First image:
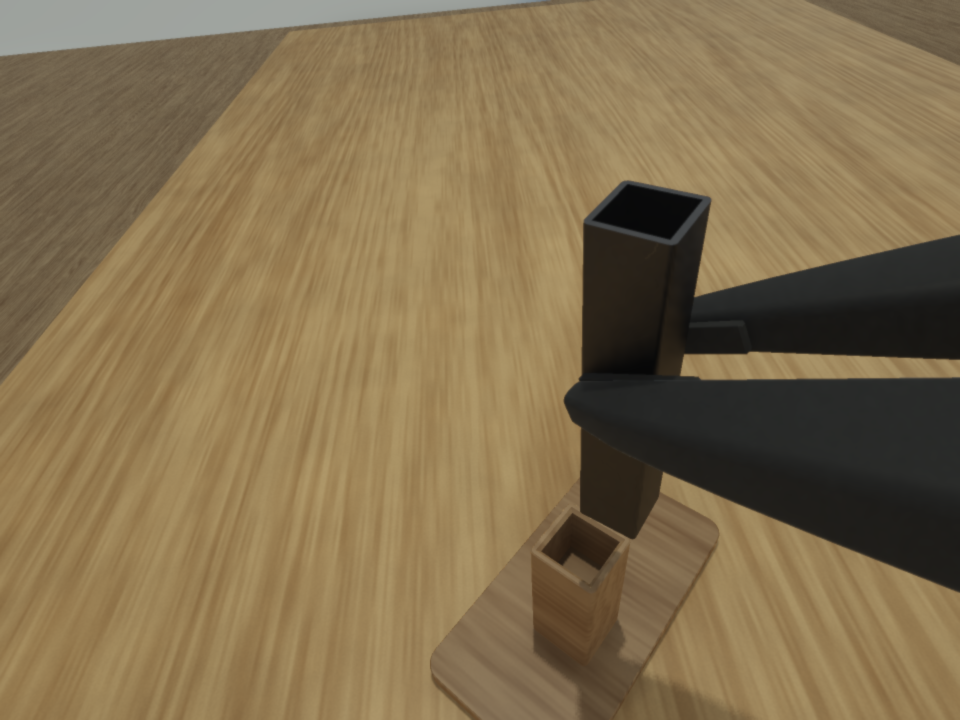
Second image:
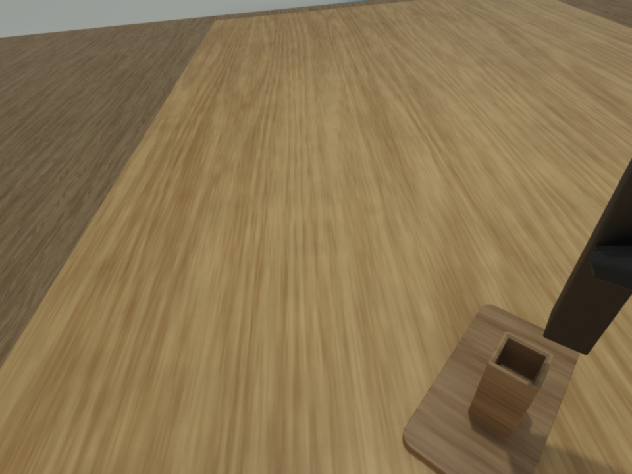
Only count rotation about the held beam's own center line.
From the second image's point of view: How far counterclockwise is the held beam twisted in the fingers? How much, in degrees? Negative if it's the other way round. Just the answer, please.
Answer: 4.1
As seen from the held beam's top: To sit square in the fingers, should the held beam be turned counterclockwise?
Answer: No
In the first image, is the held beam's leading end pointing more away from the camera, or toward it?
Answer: Away
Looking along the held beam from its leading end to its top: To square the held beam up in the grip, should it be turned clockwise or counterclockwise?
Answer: Counterclockwise
